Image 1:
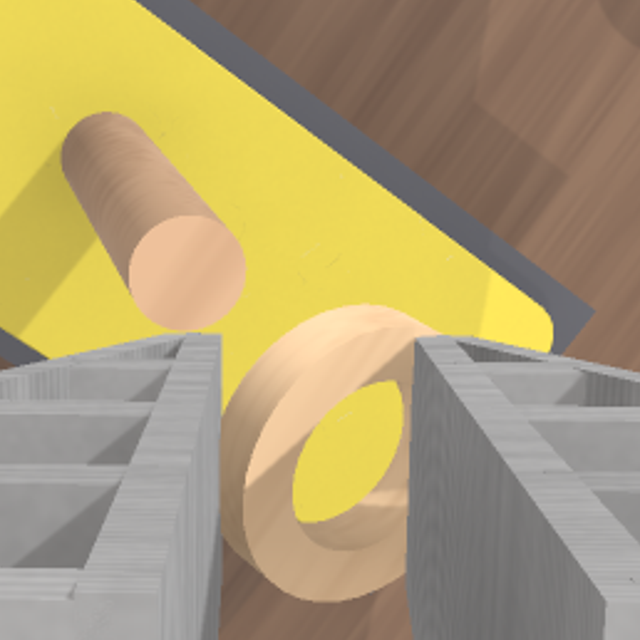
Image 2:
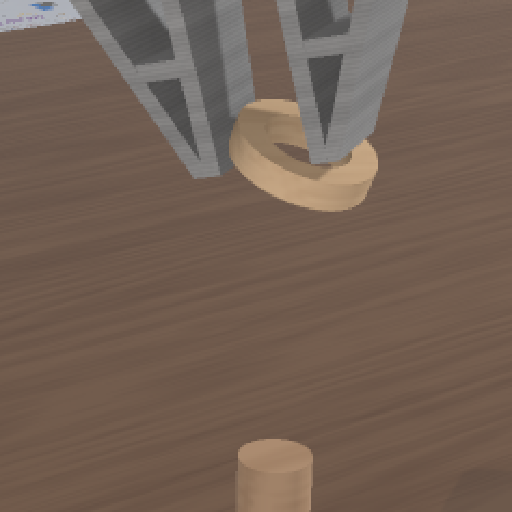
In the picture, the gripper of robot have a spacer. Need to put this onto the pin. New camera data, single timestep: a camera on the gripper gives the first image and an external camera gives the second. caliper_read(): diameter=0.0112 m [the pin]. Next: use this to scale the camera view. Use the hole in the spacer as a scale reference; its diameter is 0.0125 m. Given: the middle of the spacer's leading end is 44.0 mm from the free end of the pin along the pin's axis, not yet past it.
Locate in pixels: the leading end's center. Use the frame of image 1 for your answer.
(330,440)
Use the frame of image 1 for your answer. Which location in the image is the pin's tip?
(187,273)
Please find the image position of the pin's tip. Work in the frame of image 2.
(275,455)
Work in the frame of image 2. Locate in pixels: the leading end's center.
(297,168)
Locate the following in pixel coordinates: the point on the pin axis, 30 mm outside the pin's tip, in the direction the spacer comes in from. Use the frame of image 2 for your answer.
(281,264)
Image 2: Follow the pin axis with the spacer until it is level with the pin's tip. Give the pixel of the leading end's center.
(286,456)
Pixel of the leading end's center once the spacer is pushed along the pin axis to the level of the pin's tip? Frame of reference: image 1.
(205,271)
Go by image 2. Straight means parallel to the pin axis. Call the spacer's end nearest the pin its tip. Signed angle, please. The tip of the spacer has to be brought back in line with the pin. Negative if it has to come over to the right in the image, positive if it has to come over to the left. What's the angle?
-18°
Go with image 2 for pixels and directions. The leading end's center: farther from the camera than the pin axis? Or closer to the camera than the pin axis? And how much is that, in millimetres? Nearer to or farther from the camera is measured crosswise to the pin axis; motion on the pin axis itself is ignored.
0.3 mm closer
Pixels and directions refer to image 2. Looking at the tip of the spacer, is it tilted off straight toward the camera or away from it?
Away
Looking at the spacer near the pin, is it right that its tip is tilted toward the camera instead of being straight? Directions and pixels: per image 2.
No
